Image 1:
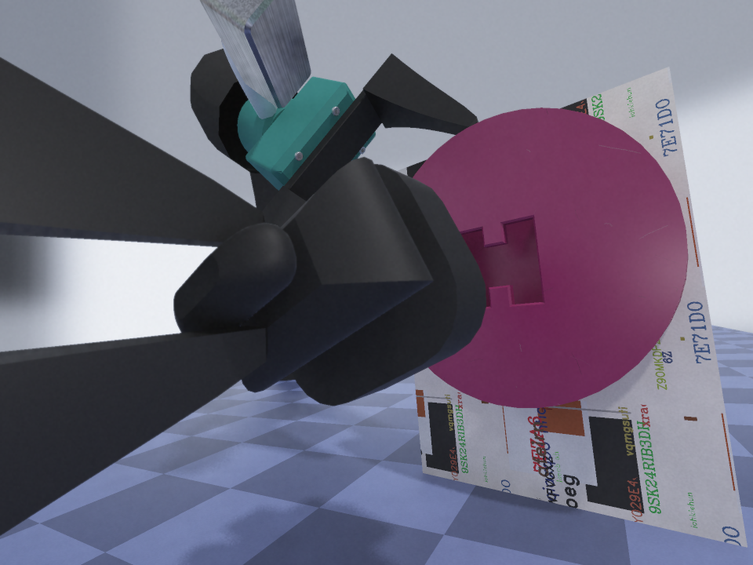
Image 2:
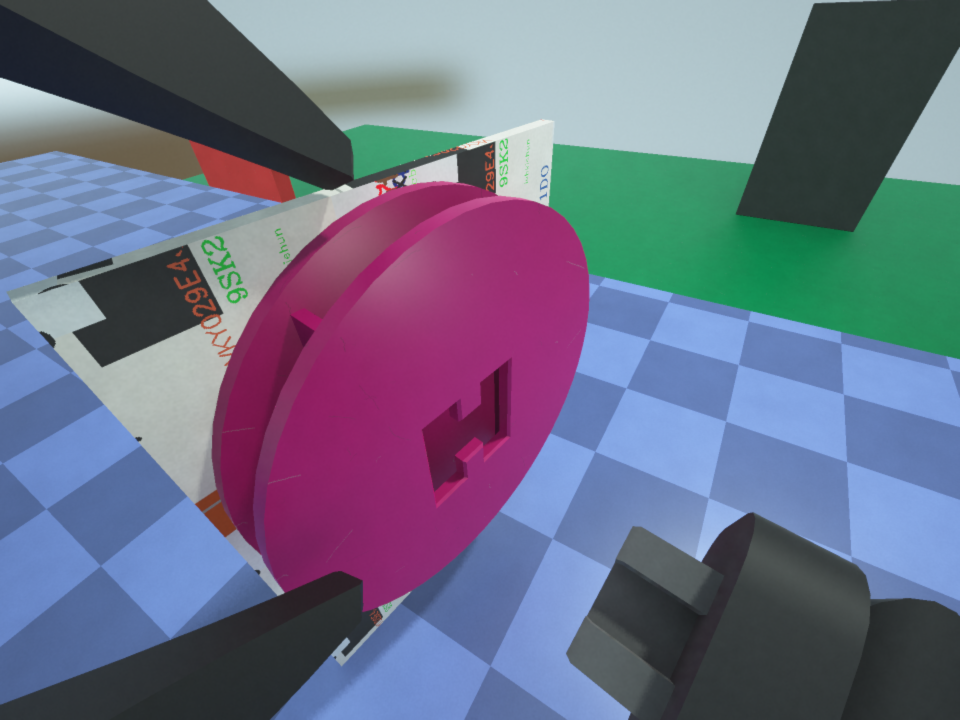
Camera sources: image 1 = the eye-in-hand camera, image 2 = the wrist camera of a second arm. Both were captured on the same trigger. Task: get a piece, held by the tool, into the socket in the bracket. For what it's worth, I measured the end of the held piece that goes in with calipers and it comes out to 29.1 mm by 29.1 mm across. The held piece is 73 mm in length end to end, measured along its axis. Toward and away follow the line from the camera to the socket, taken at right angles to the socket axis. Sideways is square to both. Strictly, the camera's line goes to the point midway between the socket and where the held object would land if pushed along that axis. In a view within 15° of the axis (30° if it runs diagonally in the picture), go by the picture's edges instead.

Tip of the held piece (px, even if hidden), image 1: [411, 288]
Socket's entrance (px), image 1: [495, 265]
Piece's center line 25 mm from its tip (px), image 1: [364, 288]
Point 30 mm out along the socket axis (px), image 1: [462, 260]
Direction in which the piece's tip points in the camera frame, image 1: [0.60, 0.01, 0.80]
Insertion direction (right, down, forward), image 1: [0.64, 0.02, 0.77]
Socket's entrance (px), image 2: [473, 434]
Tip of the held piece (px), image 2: [601, 589]
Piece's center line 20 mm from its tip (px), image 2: [691, 652]
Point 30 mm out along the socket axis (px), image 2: [563, 493]
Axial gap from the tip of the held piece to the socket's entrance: 48 mm
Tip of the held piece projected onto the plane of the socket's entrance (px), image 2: [450, 475]
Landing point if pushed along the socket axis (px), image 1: [474, 289]

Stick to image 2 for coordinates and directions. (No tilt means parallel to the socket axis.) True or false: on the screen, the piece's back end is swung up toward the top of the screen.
True

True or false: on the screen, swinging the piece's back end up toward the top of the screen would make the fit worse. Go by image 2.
True

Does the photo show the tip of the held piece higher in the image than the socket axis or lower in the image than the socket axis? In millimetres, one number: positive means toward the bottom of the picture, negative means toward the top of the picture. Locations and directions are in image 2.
13

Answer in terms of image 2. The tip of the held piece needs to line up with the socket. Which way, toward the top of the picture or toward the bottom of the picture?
Up

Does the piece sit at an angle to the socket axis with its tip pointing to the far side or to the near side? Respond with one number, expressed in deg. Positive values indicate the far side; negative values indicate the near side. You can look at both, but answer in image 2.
-2

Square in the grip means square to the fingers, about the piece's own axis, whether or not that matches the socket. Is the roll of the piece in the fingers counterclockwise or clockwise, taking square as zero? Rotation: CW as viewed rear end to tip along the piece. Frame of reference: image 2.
Counterclockwise

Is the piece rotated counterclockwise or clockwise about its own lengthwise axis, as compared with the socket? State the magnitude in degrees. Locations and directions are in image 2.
Counterclockwise, 23°

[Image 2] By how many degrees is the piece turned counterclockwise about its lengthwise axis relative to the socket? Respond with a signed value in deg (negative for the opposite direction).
23

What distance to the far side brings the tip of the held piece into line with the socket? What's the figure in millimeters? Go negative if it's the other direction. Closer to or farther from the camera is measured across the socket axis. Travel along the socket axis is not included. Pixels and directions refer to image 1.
-8

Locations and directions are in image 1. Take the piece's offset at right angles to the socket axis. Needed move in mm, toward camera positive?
8 mm

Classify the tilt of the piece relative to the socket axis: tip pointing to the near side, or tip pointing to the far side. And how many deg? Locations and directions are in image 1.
Far side, 3°

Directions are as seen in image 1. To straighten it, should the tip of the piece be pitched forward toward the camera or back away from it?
The tip should be pitched forward toward the camera.
